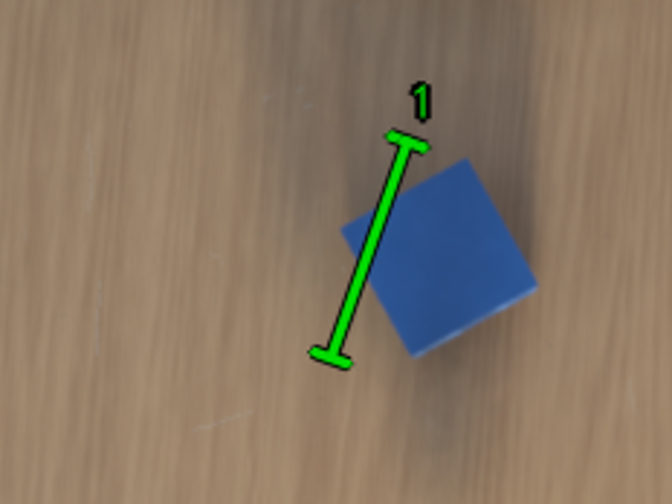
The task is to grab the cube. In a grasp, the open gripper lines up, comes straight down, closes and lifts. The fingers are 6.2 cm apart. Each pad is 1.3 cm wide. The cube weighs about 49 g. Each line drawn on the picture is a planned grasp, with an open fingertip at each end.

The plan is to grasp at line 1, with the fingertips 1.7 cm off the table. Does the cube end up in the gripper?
No
